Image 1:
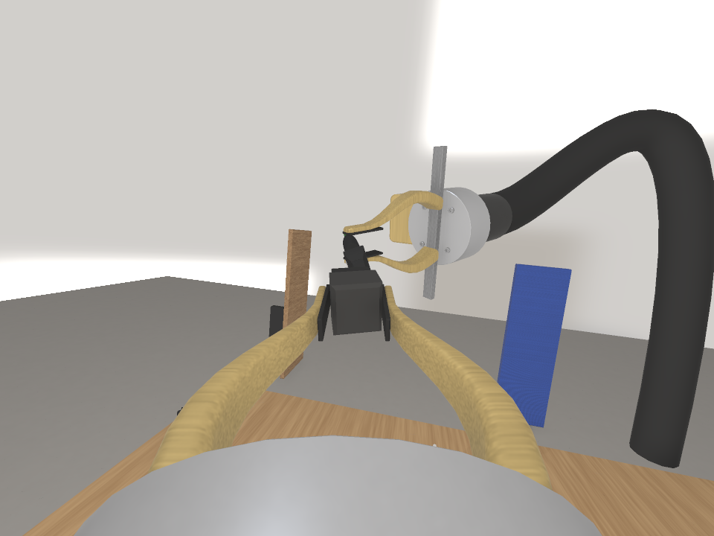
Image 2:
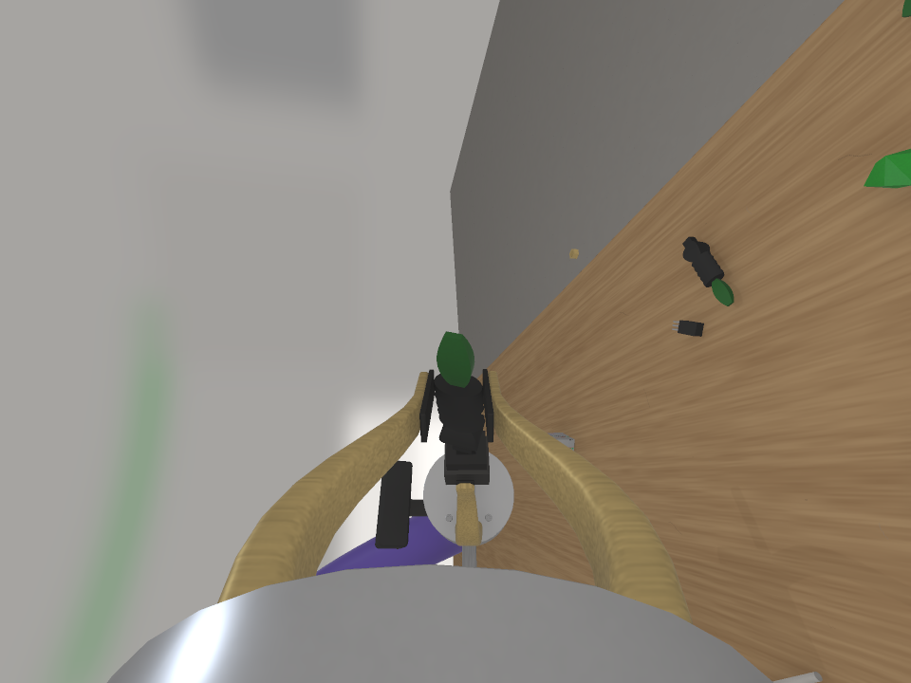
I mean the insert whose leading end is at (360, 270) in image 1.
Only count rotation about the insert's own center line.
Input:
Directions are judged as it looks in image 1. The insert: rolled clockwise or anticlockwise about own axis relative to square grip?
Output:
anticlockwise
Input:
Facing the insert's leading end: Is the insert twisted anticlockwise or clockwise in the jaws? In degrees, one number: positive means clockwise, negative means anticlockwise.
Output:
-16.4
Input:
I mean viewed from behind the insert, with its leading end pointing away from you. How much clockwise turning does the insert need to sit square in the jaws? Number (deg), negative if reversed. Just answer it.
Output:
-16.4
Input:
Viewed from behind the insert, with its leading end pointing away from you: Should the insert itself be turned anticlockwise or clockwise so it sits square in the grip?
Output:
anticlockwise
